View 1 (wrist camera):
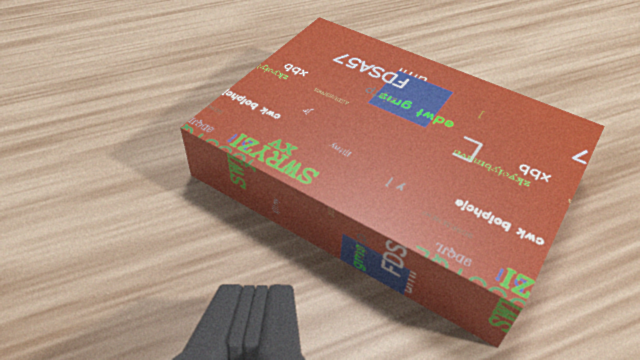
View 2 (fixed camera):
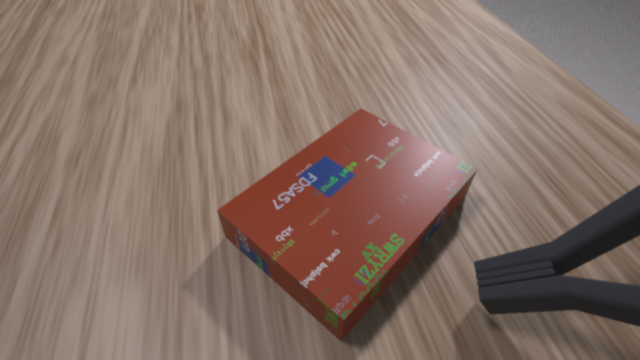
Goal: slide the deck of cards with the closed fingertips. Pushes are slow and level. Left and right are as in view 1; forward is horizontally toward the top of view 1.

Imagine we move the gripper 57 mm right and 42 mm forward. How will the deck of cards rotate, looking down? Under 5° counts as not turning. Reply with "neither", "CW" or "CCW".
CCW
